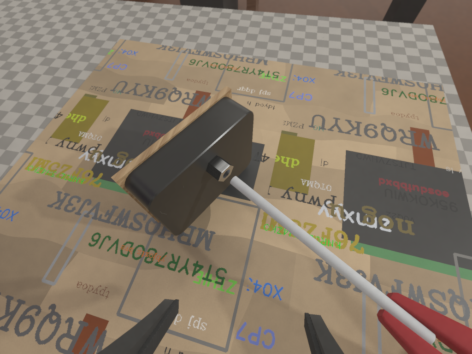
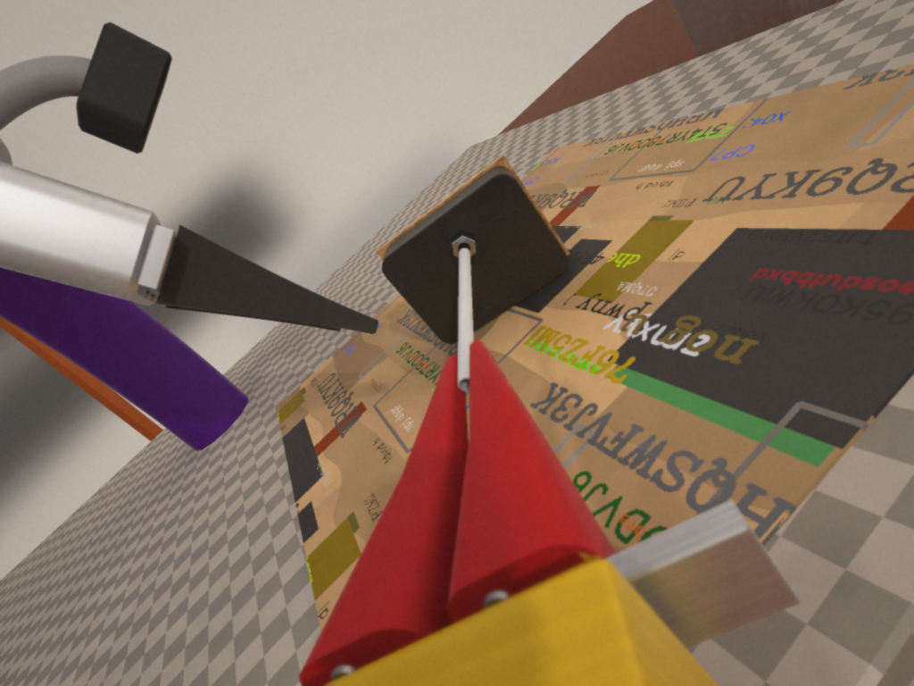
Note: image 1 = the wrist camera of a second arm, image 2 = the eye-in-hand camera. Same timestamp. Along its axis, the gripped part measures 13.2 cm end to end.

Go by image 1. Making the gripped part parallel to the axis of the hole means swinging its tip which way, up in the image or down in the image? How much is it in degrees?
1 degree down
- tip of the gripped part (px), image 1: (233, 179)
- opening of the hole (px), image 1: (226, 173)
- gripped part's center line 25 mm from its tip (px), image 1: (261, 202)
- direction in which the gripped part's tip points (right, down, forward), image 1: [-0.74, -0.59, 0.34]
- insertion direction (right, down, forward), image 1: [-0.75, -0.57, 0.33]
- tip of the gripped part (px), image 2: (464, 253)
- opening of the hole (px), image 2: (464, 248)
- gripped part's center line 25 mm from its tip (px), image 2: (464, 270)
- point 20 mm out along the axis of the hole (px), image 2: (464, 260)
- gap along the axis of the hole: 6.5 mm
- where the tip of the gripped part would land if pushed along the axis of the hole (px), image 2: (464, 249)
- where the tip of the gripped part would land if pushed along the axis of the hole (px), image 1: (226, 174)
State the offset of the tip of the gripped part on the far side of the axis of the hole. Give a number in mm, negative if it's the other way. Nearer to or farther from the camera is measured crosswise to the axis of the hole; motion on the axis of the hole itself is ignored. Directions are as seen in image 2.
0.7
